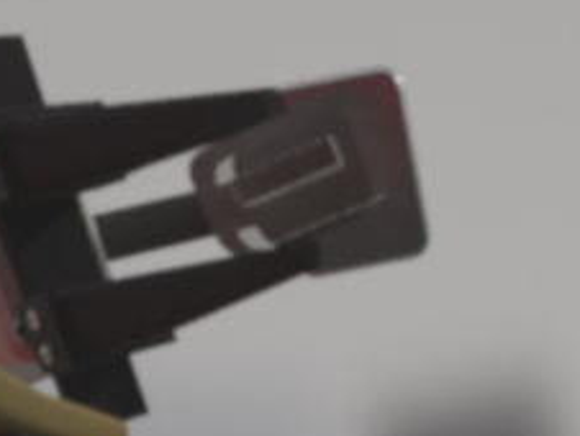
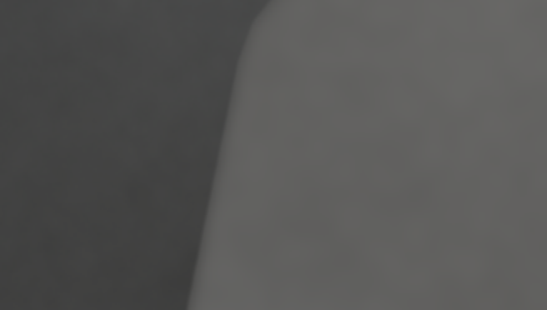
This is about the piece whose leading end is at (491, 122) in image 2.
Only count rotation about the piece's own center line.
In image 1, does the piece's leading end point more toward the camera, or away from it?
Toward
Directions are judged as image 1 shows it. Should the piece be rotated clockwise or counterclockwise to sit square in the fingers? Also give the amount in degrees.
Clockwise, 10°
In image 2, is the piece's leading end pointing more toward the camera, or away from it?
Away
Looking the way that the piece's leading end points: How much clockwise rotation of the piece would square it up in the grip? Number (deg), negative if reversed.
-10
